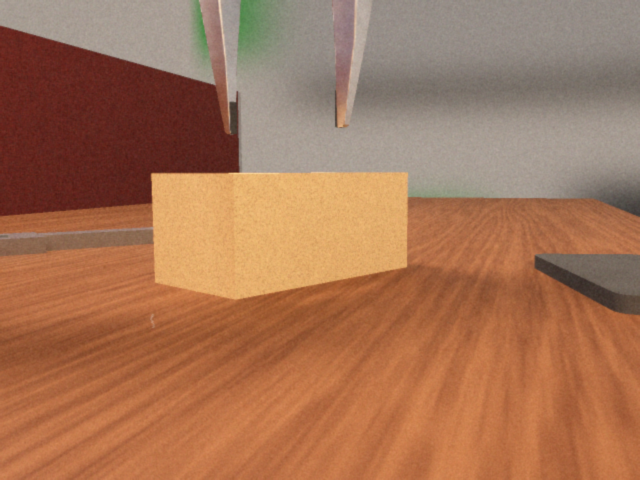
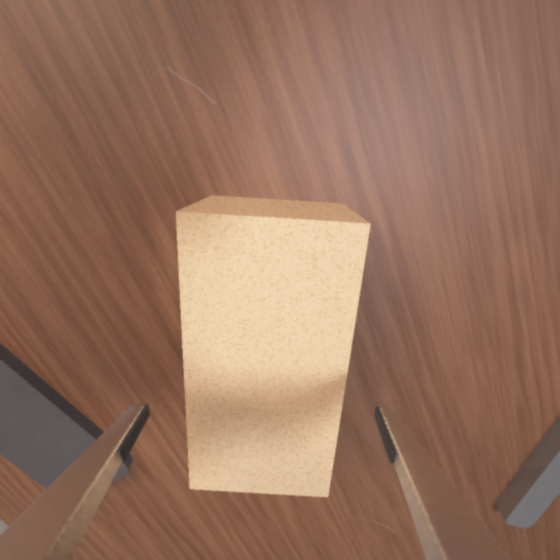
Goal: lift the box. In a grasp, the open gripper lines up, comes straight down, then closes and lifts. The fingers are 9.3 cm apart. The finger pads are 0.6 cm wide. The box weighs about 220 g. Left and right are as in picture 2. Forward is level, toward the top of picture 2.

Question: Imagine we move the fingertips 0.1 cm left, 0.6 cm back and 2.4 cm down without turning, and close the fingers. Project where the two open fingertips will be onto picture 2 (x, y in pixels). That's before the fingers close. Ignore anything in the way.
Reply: (168, 383) and (358, 385)

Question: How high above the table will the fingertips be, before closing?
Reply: 7.3 cm

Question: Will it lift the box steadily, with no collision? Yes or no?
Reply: No
